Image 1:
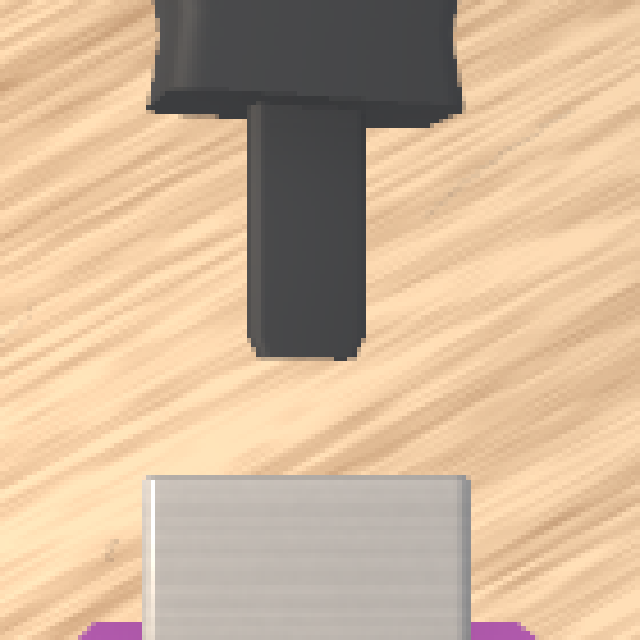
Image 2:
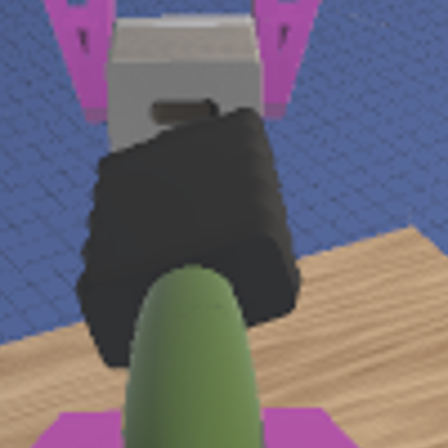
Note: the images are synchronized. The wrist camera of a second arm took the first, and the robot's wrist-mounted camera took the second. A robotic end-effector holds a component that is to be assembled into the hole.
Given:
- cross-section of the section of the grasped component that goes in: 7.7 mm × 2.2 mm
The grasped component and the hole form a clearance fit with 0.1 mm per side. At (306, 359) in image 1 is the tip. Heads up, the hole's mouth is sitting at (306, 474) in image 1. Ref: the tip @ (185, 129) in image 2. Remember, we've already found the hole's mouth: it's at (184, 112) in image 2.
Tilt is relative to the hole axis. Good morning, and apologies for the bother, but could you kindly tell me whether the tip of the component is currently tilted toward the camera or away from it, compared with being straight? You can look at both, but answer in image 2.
Away
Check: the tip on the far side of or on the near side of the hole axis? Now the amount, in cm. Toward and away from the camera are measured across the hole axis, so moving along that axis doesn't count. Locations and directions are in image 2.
0.0 cm
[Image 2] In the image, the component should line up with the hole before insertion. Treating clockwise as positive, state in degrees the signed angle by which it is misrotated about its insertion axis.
-18°
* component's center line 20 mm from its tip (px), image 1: (306, 50)
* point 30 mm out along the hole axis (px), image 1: (306, 15)
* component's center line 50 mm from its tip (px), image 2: (188, 267)
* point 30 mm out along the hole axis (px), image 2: (186, 190)
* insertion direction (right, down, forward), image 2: [0.01, -0.37, 0.93]
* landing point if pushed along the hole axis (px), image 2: (184, 112)
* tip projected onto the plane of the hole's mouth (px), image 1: (306, 474)
